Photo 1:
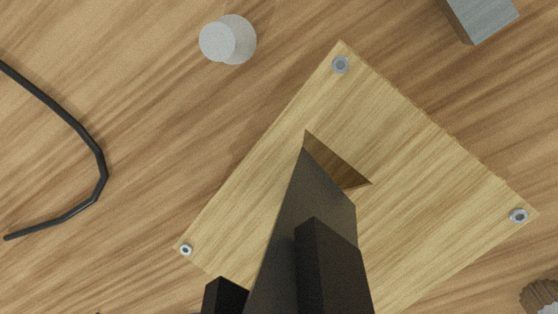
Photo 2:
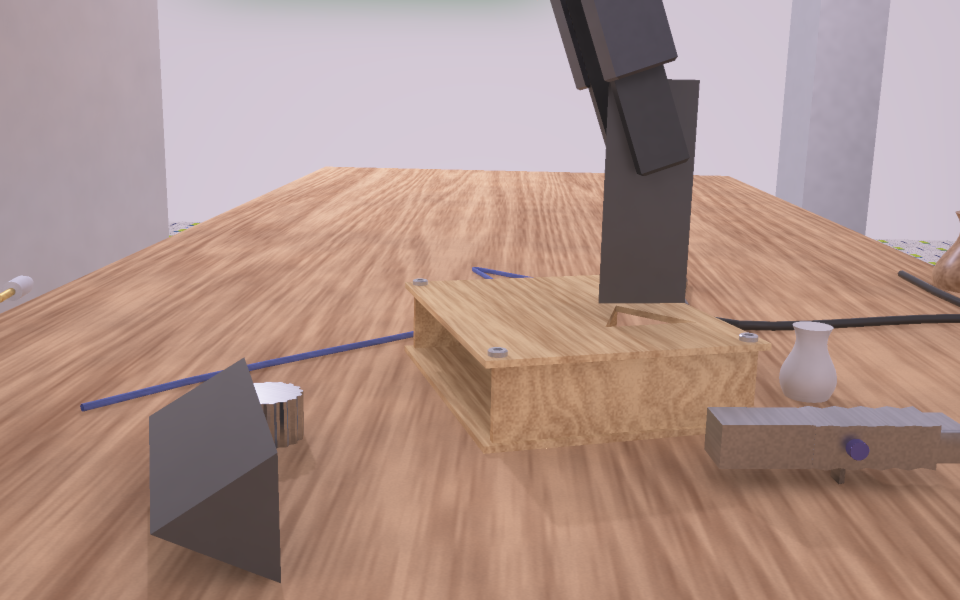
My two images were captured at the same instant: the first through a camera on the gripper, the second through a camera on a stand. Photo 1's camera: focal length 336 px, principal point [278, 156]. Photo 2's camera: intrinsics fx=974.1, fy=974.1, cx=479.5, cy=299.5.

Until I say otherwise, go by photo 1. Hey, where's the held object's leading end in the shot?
[311, 189]
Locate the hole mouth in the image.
[322, 174]
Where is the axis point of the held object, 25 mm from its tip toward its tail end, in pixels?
[304, 223]
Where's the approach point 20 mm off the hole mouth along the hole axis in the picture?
[319, 197]
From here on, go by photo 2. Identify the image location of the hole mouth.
[638, 317]
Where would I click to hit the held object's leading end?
[635, 297]
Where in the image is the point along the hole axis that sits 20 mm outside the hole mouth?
[641, 264]
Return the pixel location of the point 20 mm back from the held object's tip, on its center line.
[638, 244]
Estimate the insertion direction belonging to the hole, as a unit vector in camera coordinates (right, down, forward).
[-0.02, 0.98, 0.22]
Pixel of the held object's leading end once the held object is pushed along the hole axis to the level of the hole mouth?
[634, 314]
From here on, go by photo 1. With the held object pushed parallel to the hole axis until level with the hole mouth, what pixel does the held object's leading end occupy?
[312, 182]
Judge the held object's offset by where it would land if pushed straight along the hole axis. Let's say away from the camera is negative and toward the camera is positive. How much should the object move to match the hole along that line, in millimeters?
+4.5 mm
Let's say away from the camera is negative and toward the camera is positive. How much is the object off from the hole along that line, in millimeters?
-4.5 mm
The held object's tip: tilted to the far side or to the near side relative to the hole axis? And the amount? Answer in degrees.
0°
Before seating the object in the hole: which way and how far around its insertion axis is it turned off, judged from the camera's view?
clockwise 10°
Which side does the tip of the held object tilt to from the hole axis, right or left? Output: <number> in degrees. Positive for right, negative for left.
0
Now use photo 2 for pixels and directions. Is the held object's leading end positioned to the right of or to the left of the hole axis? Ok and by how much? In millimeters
Left, 1.8 mm
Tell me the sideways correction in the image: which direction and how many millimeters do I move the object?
Right, 1.8 mm
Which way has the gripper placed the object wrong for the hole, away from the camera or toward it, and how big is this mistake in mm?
Away from the camera, 5.4 mm.
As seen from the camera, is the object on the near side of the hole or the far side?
far
